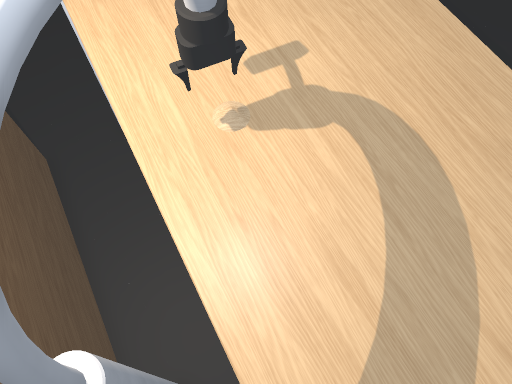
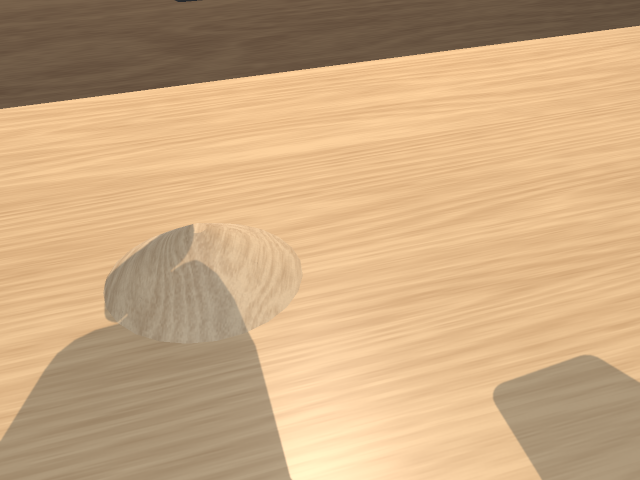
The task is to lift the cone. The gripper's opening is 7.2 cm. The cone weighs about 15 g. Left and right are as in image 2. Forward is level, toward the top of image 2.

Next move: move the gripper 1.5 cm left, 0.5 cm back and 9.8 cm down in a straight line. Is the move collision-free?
No.
